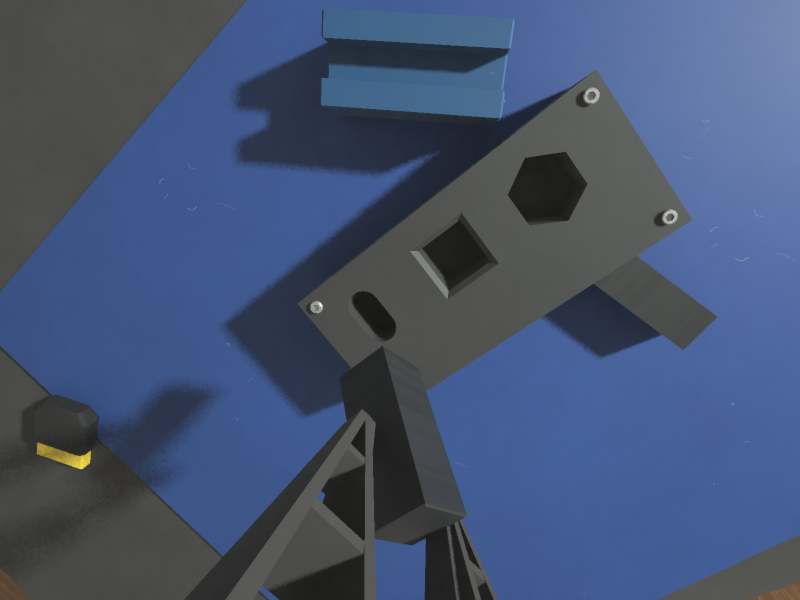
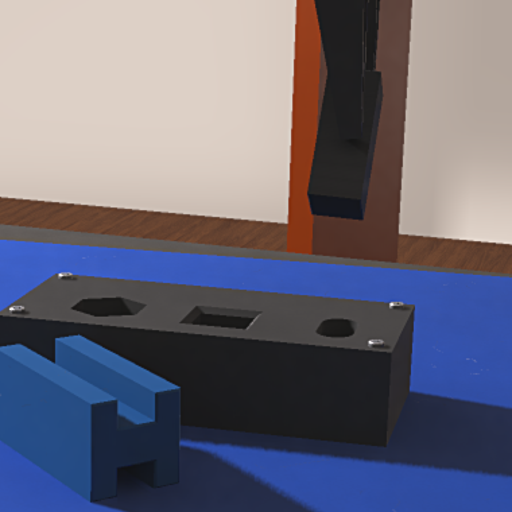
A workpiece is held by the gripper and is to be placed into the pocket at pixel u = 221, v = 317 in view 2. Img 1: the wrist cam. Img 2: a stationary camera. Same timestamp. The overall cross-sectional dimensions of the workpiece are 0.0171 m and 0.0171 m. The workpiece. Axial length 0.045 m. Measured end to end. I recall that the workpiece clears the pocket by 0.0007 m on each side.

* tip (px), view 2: (335, 208)
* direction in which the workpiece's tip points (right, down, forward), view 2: [-0.17, 0.94, -0.29]
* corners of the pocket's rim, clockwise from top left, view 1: (417, 252), (459, 220), (490, 262), (448, 292)
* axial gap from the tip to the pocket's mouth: 37 mm
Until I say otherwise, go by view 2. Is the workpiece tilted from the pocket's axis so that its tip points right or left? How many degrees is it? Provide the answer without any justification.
7° left
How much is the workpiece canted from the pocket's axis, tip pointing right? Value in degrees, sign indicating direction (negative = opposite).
-7
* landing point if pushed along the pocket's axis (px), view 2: (330, 319)
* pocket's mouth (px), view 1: (454, 257)
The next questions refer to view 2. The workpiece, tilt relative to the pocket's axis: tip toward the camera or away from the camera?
toward
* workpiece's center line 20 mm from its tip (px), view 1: (394, 429)
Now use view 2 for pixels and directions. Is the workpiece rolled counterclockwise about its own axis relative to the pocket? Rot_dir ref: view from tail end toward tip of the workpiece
yes
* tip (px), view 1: (379, 371)
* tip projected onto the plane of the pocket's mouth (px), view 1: (394, 328)
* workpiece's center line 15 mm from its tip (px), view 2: (342, 165)
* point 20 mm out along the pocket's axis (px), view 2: (223, 257)
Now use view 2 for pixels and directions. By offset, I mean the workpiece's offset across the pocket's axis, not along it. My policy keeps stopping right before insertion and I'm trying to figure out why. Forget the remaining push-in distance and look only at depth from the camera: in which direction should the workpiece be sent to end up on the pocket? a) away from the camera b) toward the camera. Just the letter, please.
b
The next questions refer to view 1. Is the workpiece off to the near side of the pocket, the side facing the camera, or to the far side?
far
